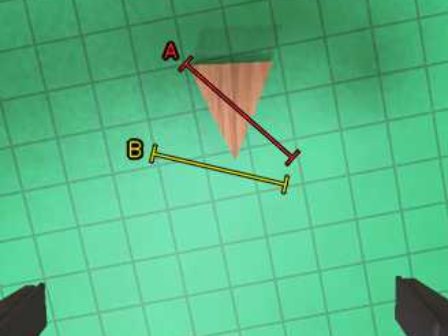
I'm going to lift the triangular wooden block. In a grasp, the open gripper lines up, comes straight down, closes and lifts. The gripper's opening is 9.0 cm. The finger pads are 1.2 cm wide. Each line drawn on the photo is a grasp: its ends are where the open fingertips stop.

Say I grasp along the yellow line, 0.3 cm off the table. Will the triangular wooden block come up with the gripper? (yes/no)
no
